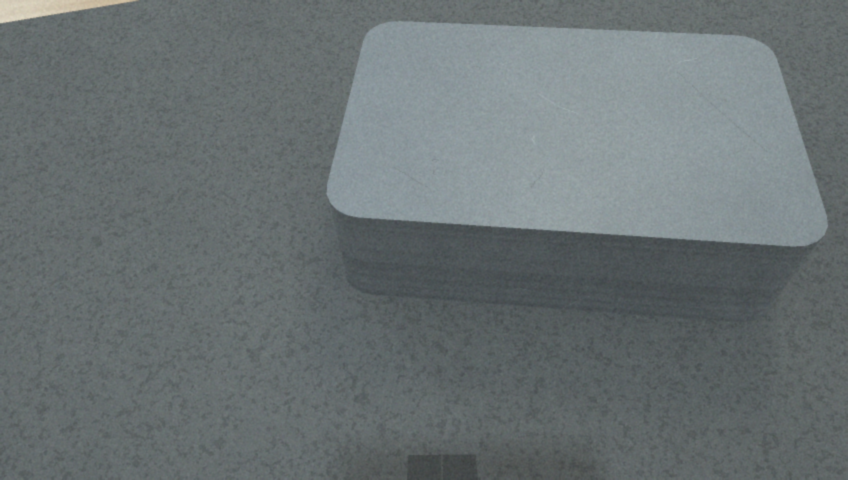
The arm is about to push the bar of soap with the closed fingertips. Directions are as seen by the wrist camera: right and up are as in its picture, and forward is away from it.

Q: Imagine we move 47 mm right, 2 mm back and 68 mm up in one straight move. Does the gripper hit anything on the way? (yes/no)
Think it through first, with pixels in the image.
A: Path of the gripper's tip: (442, 473) to (725, 73)
Height above the table: 9 mm to 50 mm
Nothing is in the way.
Answer: no

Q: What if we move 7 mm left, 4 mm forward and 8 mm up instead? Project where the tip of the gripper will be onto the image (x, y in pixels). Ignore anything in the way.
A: (403, 418)
